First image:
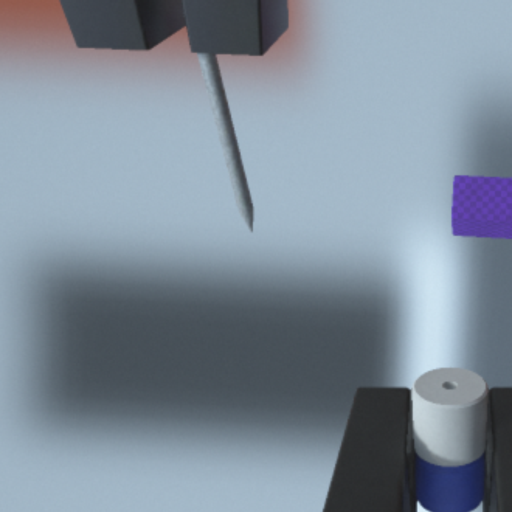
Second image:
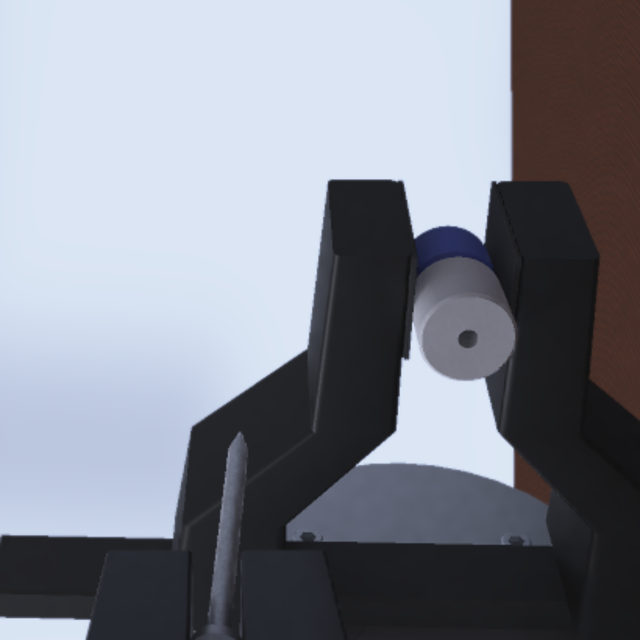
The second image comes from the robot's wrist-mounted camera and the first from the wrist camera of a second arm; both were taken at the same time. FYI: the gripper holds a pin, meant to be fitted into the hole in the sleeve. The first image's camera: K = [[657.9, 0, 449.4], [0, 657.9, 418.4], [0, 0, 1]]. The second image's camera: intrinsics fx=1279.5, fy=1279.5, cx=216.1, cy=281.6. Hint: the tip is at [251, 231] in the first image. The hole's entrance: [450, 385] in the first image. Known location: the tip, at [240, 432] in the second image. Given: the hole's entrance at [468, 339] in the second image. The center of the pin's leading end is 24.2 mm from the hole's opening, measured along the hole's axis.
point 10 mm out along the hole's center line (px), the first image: [450, 327]
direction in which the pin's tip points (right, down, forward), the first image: [0.04, 0.76, 0.65]
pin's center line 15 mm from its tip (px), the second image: [229, 528]
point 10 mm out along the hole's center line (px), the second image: [480, 378]
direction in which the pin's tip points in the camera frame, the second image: [0.08, -0.49, 0.87]
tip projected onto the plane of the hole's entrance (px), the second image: [244, 330]
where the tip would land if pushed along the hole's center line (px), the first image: [278, 382]

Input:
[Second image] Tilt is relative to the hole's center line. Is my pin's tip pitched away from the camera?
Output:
No.

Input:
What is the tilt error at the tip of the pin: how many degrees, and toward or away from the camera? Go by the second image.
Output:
5° toward the camera

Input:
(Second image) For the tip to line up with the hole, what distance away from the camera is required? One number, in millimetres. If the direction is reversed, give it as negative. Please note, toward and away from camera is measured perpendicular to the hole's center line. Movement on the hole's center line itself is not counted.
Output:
5.0

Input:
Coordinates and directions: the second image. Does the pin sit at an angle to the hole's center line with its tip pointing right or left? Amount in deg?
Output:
3° right

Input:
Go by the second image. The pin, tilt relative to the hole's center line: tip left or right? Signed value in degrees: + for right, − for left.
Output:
3

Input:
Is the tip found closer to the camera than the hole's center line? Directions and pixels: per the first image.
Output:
no

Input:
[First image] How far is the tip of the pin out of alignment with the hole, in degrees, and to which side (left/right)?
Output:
3 degrees, right

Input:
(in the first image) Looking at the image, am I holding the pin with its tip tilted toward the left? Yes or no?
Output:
No
